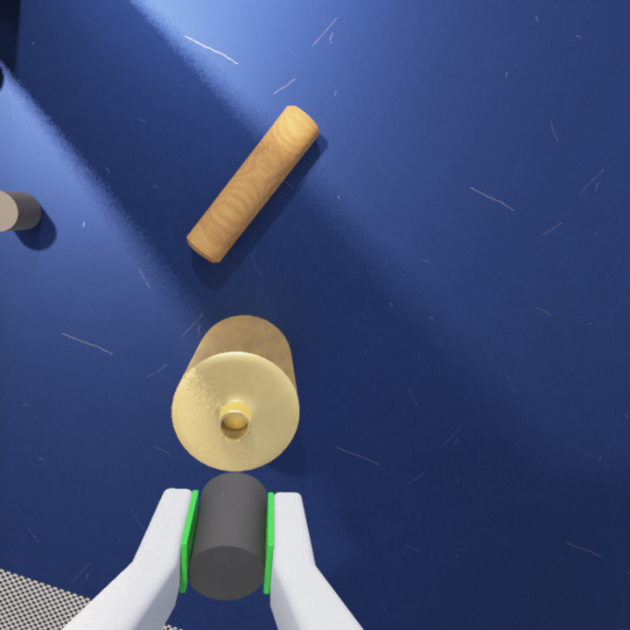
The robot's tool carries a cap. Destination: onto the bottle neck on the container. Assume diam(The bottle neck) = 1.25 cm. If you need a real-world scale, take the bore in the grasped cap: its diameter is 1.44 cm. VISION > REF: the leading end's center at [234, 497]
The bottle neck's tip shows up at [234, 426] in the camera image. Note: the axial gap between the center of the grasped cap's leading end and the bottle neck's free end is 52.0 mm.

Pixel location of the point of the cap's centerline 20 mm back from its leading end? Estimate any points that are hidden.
[227, 557]

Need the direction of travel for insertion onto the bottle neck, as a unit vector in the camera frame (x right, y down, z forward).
[-0.09, -0.20, 0.98]

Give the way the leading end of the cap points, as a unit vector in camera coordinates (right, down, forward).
[-0.06, -0.42, 0.91]

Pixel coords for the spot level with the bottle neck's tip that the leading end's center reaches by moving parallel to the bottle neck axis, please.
[243, 422]

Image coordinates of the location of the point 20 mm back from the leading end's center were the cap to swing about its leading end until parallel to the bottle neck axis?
[229, 541]

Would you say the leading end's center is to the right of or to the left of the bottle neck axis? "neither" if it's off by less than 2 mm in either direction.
Right

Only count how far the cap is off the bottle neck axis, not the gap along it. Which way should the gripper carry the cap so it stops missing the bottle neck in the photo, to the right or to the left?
It should carry it to the left.

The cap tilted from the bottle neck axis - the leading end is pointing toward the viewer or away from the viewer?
Toward

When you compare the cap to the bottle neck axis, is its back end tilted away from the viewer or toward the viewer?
Away

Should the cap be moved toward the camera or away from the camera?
away from the camera

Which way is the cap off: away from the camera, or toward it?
toward
